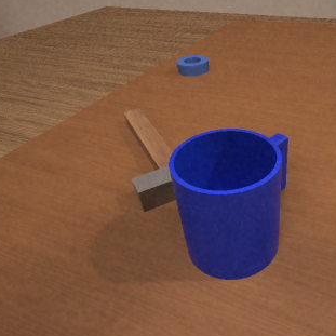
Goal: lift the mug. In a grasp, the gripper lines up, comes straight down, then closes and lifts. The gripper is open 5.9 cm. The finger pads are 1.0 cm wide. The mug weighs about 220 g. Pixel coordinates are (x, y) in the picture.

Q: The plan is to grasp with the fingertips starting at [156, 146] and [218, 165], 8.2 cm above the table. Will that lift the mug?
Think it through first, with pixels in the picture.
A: Way in: clear.
The fingers overlap it by 0.7 cm from their tips.
Width at the pads: 0.3 cm
Once gripped, the pads press on it head-on.
Weight: about 220 g
Center of mass: [235, 205], 4.1 cm horizontally from the middle of where it's gripped
The pads can hold that.
Answer: Yes.
